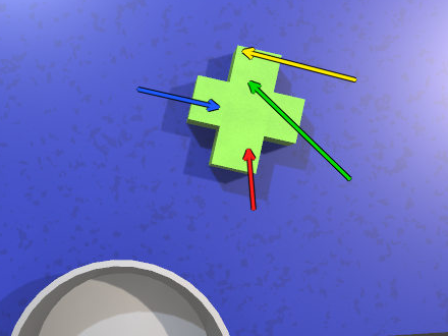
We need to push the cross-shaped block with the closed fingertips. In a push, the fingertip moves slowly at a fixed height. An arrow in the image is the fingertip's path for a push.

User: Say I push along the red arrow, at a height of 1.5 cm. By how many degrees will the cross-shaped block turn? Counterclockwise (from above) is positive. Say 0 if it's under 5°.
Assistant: 0
